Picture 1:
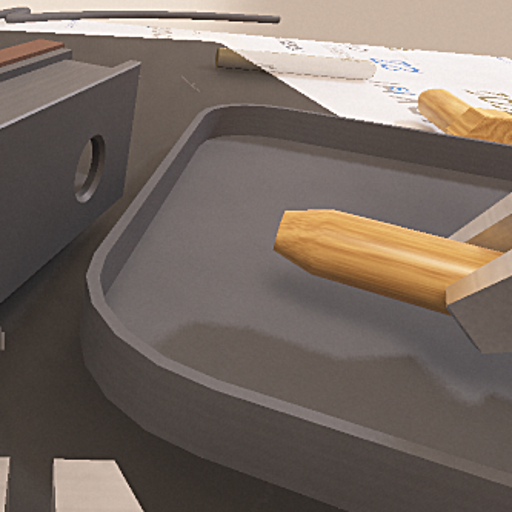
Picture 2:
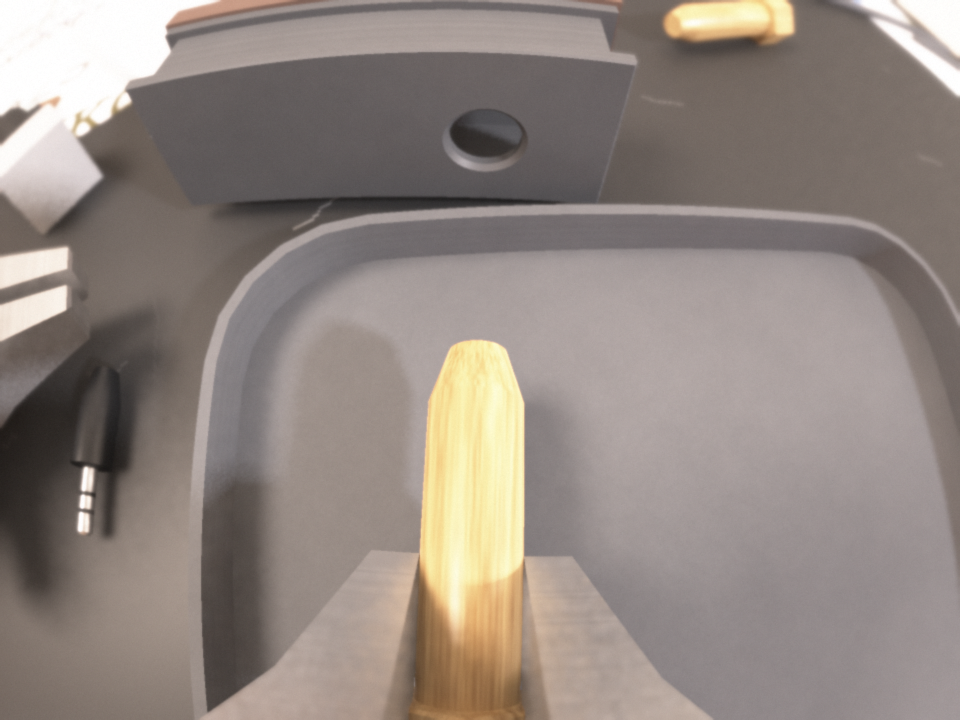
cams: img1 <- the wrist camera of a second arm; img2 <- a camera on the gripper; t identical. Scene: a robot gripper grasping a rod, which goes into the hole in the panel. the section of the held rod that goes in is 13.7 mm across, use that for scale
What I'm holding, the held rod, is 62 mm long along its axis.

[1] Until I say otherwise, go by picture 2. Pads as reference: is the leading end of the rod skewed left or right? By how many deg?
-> 0 degrees

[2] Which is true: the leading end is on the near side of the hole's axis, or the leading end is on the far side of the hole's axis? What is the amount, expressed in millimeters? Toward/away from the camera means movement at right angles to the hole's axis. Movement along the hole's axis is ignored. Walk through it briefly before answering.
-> Picture 2: leading end at (477, 353), hole at (485, 141)
Picture 1: leading end at (279, 230), hole at (90, 168)
Let g be the gap along the axis, d the offset away from picture 2's camera, and s the offset to the right in picture 2
s ≈ -0.1 mm
In picture 2 it looks 30.9 mm out along the axis: 0.66 g + 0.75 d = 30.9
In picture 1 it looks 2.3 mm across the axis (down is positive): 0.91 d - 0.41 s = 2.3
Solving: g = 44.0 mm, d = 2.5 mm
=> 2.5 mm to the far side

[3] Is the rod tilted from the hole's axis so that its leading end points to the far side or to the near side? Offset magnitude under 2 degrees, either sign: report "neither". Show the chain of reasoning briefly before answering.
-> If it were straight, the rod would be seen about 65° from end-on
It's seen about 65° from end-on
Its back end leans 65 - 65 = 0°
=> neither
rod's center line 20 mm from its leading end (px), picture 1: (385, 259)
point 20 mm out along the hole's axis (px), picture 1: (171, 190)
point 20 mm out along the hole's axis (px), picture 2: (482, 218)
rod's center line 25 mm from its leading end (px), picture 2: (472, 521)
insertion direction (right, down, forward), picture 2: [0.03, -0.91, 0.41]
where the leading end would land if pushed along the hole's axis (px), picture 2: (484, 150)
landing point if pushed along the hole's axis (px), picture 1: (89, 178)

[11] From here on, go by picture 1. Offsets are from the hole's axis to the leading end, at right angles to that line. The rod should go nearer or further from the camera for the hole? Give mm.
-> Nearer, 0.9 mm.

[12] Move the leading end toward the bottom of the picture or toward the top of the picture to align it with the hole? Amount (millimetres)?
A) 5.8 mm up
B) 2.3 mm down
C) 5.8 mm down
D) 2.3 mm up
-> D
